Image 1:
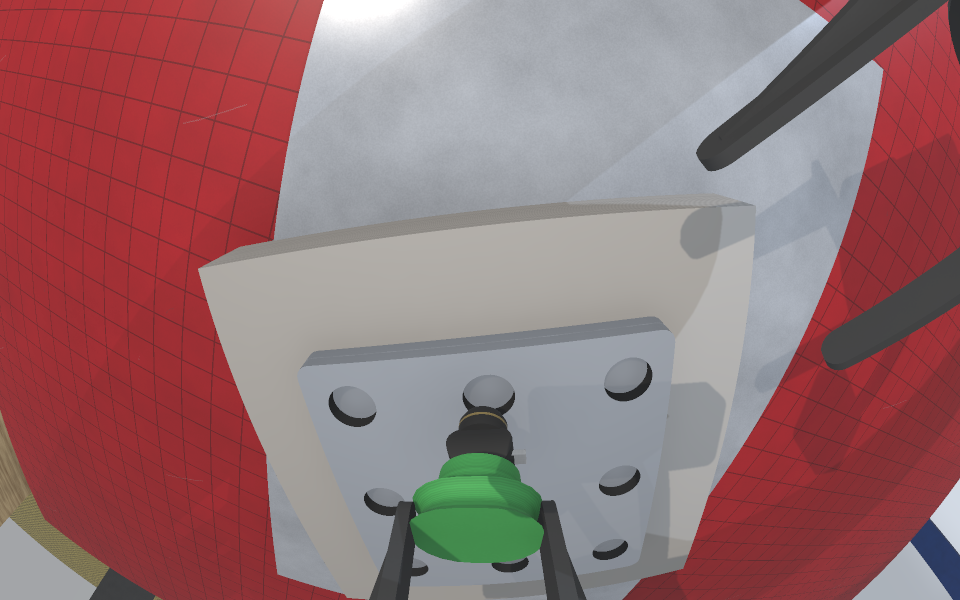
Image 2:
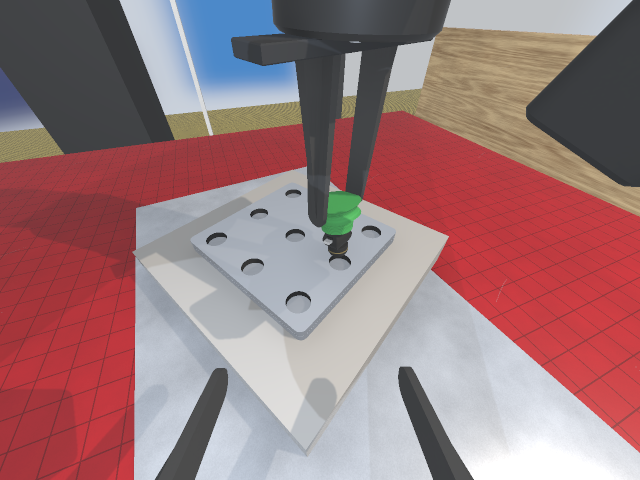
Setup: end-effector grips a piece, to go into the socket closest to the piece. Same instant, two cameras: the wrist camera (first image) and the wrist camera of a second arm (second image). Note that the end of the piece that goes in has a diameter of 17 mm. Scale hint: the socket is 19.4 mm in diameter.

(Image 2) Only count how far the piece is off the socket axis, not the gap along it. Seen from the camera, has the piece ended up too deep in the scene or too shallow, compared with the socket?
Too deep
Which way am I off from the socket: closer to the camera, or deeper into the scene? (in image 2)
Deeper into the scene.
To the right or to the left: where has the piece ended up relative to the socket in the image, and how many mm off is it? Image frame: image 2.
To the left, 2.4 mm
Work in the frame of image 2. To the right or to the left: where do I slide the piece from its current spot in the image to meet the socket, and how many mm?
To the right, 2.4 mm
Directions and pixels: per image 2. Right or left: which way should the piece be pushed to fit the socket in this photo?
It should be pushed to the right.
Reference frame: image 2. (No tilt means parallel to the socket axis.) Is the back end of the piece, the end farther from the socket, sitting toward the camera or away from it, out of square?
Away from it
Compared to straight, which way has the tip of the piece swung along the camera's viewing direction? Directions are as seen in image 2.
Toward the camera
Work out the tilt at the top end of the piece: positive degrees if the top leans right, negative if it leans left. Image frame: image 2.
-6.2°
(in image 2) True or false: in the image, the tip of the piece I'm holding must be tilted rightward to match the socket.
False
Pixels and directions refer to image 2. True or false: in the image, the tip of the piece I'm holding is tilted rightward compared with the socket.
True
